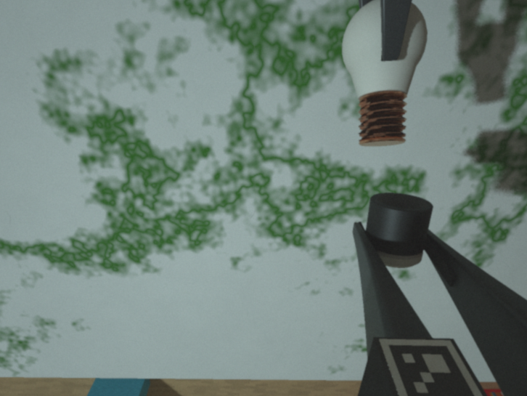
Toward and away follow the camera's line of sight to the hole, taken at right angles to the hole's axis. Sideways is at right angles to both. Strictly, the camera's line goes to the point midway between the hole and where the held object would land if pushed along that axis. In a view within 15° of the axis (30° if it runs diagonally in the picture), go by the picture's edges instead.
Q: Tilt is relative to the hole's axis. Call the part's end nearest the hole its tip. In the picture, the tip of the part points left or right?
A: right

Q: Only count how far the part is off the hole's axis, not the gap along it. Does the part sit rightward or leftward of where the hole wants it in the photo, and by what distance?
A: Leftward, 10.1 mm

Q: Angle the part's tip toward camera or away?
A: away

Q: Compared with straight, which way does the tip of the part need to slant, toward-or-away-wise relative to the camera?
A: Away from the camera
